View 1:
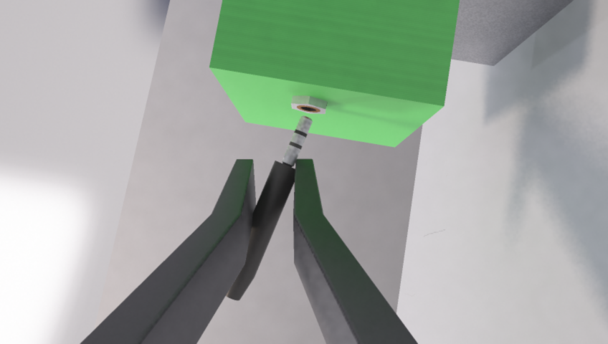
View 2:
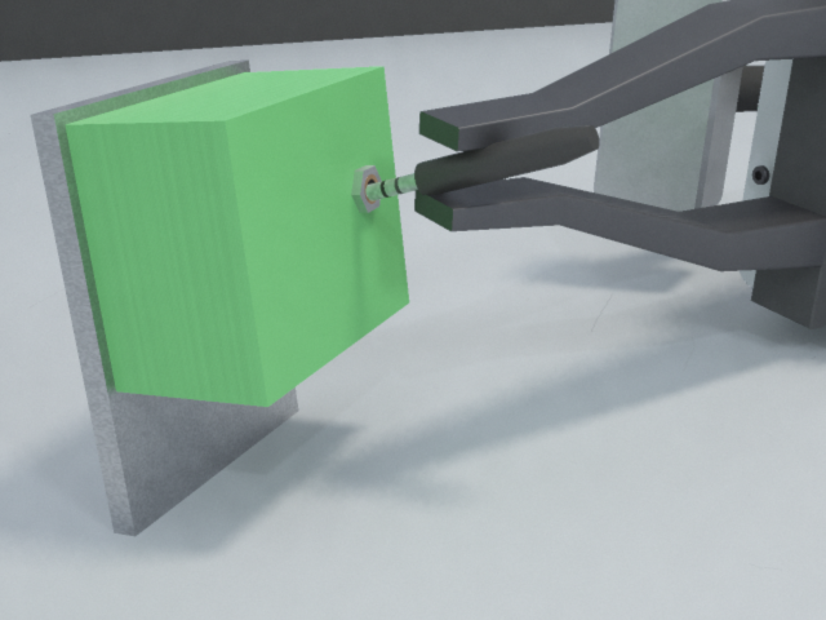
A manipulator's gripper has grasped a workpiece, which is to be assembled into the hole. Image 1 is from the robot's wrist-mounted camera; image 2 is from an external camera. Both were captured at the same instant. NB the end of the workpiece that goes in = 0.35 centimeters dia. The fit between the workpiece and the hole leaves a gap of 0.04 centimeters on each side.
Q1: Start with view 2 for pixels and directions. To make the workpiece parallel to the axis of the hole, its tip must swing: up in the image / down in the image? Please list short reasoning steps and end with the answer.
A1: Tip at [369, 193]
50 mm back along its center line: [584, 140]
If it were straight, that would be at [601, 194]
The difference has a component of 54.2 px up in the image
At about 5.39 px/mm, that's 54.2 / 5.39 = 10.1 mm
Its rear end leans asin(10.1 / 50) = 12° that way, so its tip points down in the image
So: Up
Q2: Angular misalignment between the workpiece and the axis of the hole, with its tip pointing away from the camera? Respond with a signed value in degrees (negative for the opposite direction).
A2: 8
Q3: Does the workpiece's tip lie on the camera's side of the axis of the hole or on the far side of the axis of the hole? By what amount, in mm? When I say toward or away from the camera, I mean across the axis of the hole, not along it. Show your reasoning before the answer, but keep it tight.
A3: View 2: tip at [369, 193], hole at [371, 188]
View 1: tip at [307, 117], hole at [308, 108]
Let g be the gap along the axis, d the offset away from view 2's camera, and s the offset downward in view 2
s ≈ 0.9 mm
In view 2 it looks -0.5 mm out along the axis: 0.88 g + 0.48 d = -0.5
In view 1 it looks 2.3 mm out along the axis: 0.97 g - 0.22 d + 0.05 s = 2.3
Solving: g = 1.5 mm, d = -3.7 mm
So: 3.7 mm to the camera's side
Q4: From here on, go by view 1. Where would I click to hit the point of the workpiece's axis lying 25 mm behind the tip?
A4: [271, 203]
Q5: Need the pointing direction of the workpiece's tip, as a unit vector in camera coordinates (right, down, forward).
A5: [0.39, -0.92, 0.01]
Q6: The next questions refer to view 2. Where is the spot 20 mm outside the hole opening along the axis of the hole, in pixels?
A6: [458, 189]
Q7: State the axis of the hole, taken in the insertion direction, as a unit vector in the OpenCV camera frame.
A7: [-0.89, -0.05, 0.45]
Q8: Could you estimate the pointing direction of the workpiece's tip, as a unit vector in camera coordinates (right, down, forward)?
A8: [-0.81, 0.14, 0.57]
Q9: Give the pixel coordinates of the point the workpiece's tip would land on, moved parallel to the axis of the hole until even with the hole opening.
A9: [363, 193]
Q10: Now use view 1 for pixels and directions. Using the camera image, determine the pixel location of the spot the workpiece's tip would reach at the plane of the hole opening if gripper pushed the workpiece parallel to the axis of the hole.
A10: [308, 112]
